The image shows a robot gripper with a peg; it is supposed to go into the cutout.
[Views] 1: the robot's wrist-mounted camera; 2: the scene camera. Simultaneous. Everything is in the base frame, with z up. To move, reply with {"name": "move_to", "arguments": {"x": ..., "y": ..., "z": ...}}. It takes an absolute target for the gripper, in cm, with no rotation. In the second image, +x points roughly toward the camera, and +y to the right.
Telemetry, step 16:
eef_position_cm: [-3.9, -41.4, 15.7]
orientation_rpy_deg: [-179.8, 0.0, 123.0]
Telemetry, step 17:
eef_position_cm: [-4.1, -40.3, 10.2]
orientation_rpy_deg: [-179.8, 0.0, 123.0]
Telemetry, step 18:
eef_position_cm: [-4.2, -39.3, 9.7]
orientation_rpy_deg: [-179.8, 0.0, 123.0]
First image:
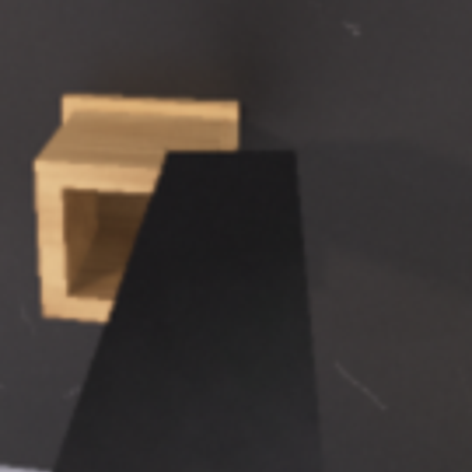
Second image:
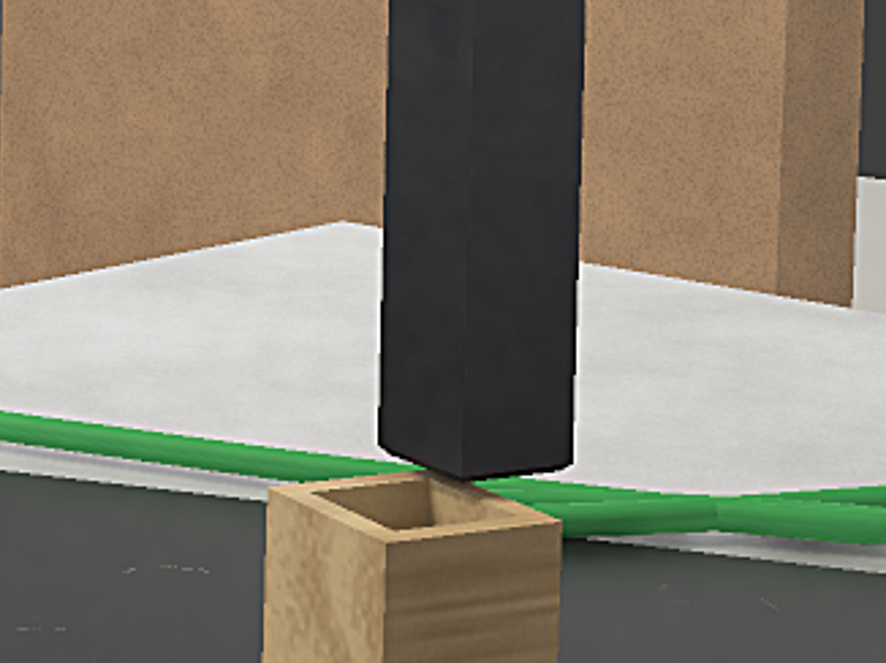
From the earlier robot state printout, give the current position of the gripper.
[-4.2, -39.3, 9.7]
